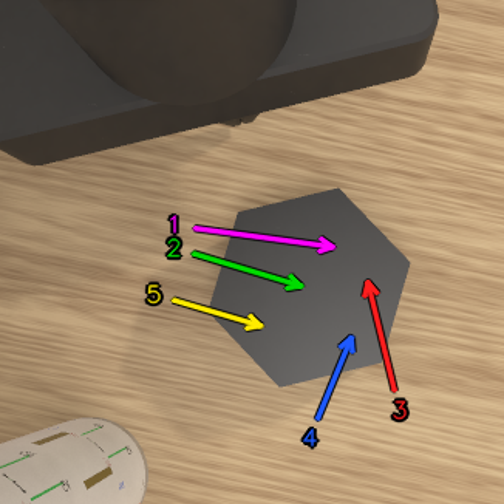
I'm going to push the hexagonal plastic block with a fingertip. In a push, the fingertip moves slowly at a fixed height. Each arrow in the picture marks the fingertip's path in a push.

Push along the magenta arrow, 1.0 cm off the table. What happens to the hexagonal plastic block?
It slides, and turns clockwise by about 45° (seen from above).
